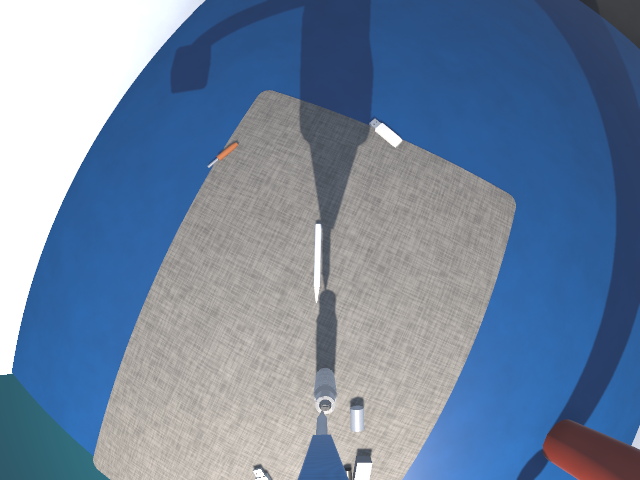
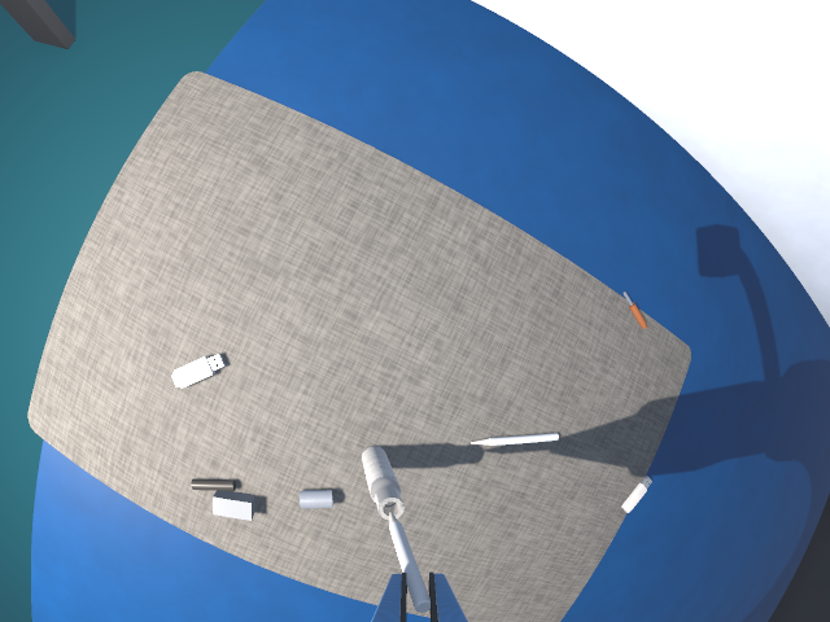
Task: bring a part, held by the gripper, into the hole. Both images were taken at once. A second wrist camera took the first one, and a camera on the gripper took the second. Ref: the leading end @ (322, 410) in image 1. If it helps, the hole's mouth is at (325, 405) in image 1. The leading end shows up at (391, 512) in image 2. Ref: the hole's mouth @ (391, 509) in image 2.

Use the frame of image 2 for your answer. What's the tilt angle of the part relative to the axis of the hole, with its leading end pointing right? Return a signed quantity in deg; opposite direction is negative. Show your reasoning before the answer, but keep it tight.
Leading end at (391, 512)
50 mm back along its center line: (405, 554)
If it were straight, that would be at (405, 554)
The difference has a component of 0.4 px left
At about 1.95 px/mm, that's 0.4 / 1.95 = 0.2 mm
Its rear end leans asin(0.2 / 50) = 0° that way
Final answer: 0

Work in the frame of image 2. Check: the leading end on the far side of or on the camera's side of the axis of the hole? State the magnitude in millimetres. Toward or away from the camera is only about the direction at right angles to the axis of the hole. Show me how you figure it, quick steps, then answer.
Image 2: leading end at (391, 512), hole at (391, 509)
Image 1: leading end at (322, 410), hole at (325, 405)
Let g be the gap along the axis, d the offset away from image 2's camera, and s the offset to the right in image 2
s ≈ -1.0 mm
In image 2 it looks 2.2 mm out along the axis: 0.47 g + 0.88 d = 2.2
In image 1 it looks -2.5 mm across the axis (right is positive): 0.96 d - 0.28 s = -2.5
Solving: g = 10.1 mm, d = -2.9 mm
Final answer: Camera's side, 2.9 mm

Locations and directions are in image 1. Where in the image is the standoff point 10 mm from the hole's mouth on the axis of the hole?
(325, 409)

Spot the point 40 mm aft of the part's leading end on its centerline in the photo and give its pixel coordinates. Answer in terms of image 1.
(321, 429)

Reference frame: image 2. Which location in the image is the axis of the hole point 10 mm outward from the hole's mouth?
(393, 515)

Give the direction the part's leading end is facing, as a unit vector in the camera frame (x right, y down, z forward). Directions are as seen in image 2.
[-0.19, 0.02, 0.98]

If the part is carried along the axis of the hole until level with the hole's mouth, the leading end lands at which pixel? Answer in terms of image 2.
(388, 505)

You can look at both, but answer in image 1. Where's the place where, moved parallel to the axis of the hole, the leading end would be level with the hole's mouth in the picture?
(322, 407)

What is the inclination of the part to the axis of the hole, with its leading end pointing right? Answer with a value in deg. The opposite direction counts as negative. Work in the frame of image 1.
0
